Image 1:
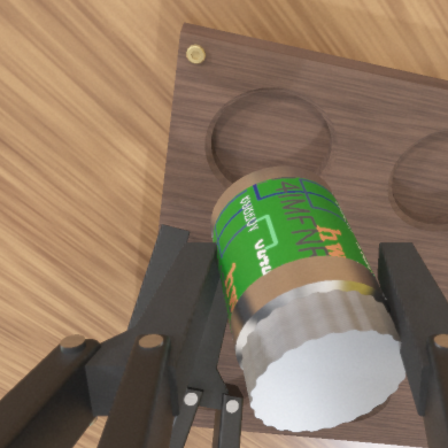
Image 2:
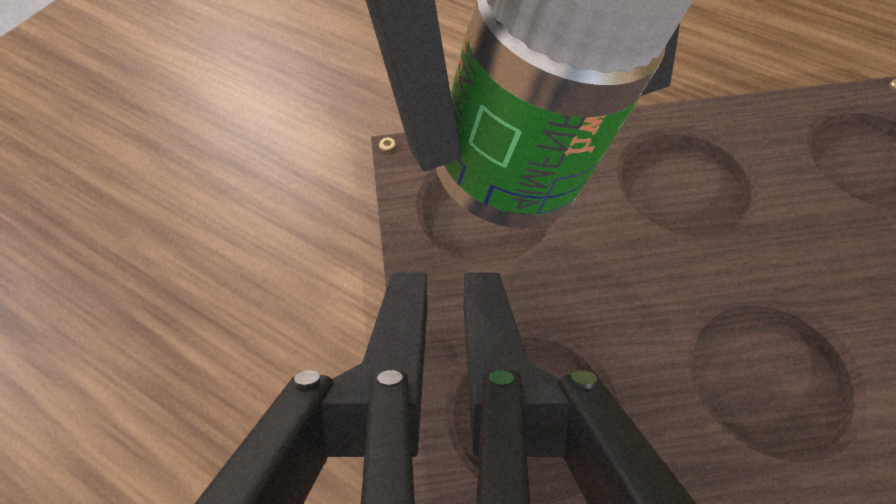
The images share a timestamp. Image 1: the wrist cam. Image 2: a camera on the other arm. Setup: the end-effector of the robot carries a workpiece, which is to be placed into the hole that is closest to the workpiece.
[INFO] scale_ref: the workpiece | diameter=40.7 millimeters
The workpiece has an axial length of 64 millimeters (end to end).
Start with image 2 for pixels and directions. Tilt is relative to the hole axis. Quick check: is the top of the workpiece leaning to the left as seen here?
No.

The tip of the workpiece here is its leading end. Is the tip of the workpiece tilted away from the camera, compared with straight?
No

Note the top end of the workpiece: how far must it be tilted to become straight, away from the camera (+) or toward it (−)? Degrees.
-4°

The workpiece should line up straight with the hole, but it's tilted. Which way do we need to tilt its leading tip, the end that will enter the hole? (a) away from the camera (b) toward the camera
a

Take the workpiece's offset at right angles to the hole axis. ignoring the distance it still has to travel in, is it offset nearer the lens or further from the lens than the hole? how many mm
nearer the lens, 7.7 mm

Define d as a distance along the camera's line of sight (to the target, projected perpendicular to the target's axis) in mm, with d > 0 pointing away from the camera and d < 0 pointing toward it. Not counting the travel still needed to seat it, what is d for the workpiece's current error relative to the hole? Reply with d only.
-7.7

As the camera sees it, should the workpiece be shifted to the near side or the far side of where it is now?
the far side

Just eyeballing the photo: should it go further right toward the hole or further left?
It should go further left.

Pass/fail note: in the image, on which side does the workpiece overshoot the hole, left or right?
Right

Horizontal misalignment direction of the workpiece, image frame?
right
